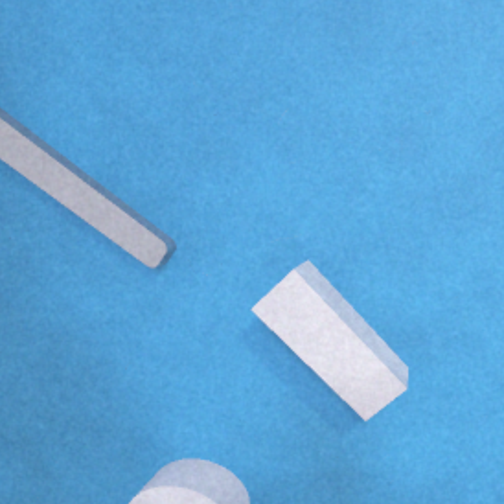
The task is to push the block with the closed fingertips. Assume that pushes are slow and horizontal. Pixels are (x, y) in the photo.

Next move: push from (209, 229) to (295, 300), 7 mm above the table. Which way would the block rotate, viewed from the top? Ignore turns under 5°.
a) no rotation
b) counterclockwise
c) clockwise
a
